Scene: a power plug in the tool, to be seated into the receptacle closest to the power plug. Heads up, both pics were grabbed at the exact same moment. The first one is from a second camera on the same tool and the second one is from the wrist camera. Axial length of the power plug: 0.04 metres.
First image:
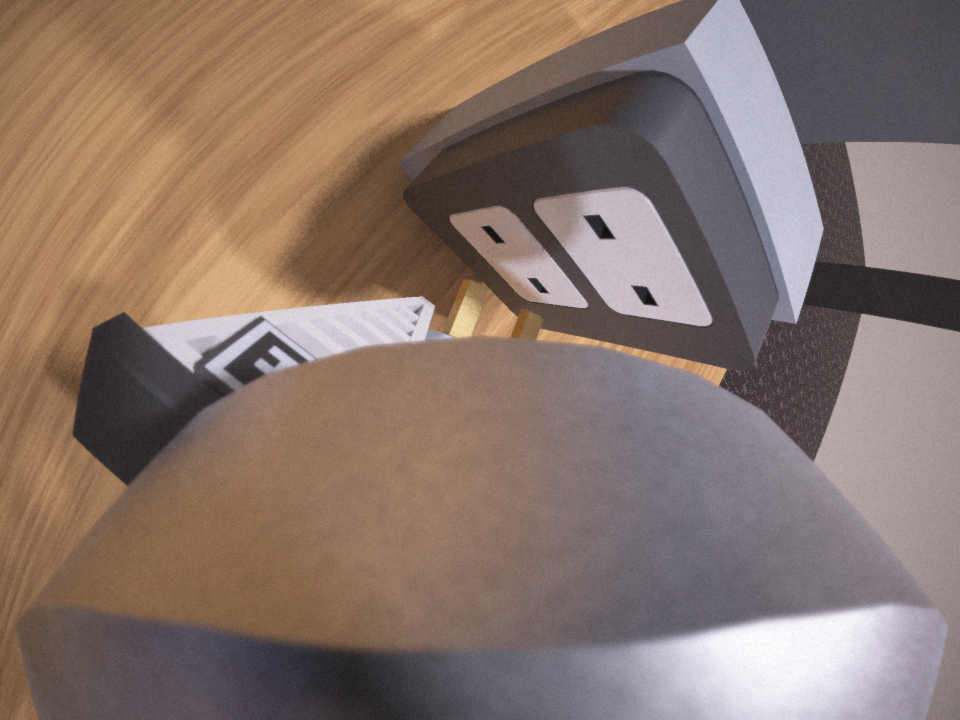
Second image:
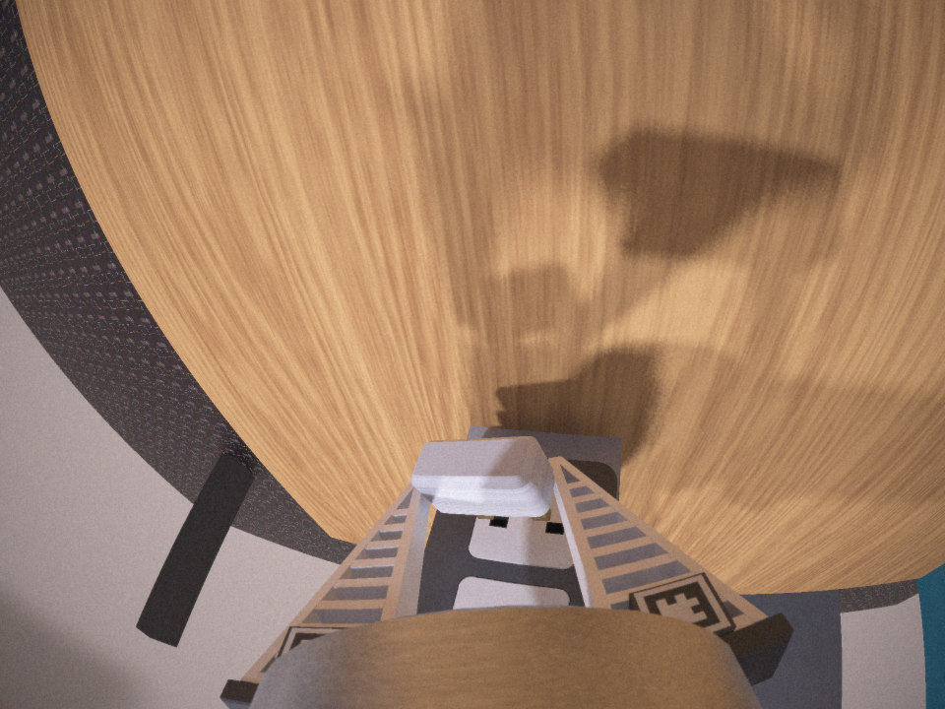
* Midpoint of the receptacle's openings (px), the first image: [516, 261]
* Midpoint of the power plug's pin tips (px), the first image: [506, 298]
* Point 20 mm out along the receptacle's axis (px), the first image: [477, 314]
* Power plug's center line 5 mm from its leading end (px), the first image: [500, 314]
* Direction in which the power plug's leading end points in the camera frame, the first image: [0.37, -0.93, 0.02]
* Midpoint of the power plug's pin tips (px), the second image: [514, 515]
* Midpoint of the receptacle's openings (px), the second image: [526, 525]
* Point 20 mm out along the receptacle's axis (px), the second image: [523, 503]
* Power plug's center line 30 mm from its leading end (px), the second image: [480, 474]
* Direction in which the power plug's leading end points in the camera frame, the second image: [0.42, 0.69, 0.59]
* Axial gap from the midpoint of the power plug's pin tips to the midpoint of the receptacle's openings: 11.1 mm
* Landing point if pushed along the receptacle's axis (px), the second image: [516, 527]
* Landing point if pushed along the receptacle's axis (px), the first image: [527, 269]

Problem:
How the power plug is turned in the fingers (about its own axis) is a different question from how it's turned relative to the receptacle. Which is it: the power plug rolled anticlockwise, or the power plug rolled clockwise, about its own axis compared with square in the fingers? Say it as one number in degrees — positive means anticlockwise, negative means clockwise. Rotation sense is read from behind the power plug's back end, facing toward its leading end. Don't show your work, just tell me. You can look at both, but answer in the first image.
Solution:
-20

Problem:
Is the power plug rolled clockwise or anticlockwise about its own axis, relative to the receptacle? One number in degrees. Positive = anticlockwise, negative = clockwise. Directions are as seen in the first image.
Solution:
-2

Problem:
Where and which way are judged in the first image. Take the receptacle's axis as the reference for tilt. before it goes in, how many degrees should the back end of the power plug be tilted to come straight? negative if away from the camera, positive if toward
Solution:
+8°

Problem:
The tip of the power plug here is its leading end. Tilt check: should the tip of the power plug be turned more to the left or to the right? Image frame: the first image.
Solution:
right

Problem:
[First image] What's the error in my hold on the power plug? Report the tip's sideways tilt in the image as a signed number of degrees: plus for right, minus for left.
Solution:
-14°

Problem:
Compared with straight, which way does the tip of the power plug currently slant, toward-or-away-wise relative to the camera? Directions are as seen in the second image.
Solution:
Toward the camera

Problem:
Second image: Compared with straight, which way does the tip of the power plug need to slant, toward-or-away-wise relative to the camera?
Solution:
Away from the camera
